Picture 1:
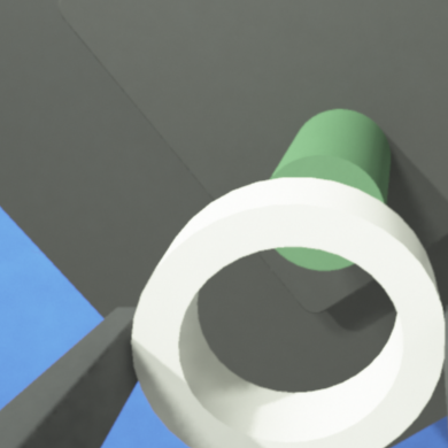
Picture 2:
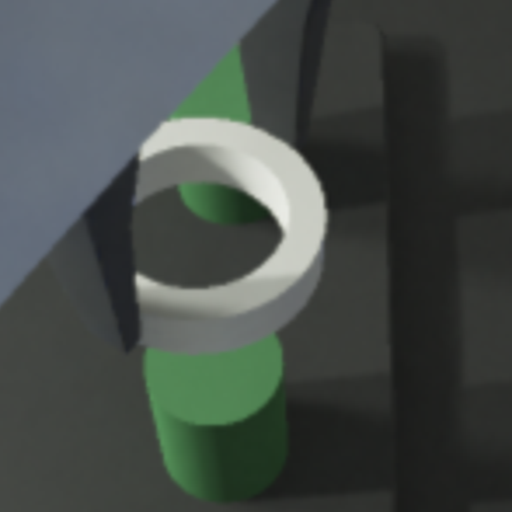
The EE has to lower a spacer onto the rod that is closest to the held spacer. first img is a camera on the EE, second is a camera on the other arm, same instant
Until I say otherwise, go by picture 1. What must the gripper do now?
Swing the spacer's tail end 4 degrees to the left and 3 degrees away from the viewer, pivoting on its leading end. Move the spacer 0.0014 m away from the viewer. Then guide it straight on.
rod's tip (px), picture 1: (322, 214)
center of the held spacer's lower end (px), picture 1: (299, 307)
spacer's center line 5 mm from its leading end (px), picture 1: (295, 329)
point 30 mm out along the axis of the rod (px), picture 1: (291, 307)
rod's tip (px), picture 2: (213, 362)
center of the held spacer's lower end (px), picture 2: (198, 251)
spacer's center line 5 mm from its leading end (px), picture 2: (197, 230)
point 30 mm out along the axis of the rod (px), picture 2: (199, 267)
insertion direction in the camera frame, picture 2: [0.05, 0.47, 0.88]
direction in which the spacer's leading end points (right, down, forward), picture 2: [0.01, 0.54, 0.84]
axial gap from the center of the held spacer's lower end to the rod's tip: 0.0317 m
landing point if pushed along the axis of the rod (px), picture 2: (213, 353)
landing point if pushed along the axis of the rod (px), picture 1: (330, 209)
